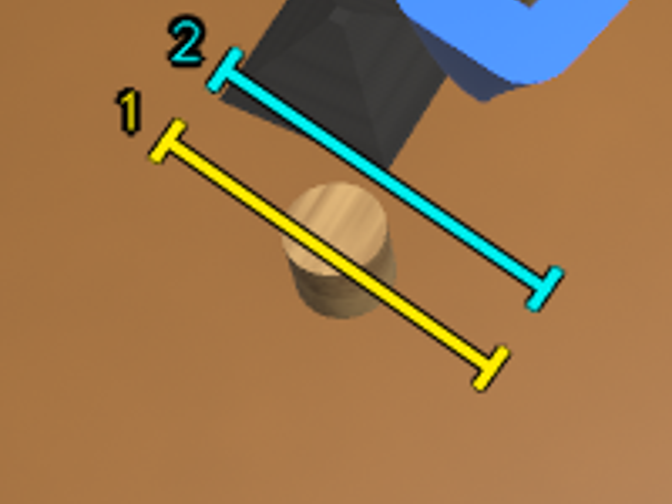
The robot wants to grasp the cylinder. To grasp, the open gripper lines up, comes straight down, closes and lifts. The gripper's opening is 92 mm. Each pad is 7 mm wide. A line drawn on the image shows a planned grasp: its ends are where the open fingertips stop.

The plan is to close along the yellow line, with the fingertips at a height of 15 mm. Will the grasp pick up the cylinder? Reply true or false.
true
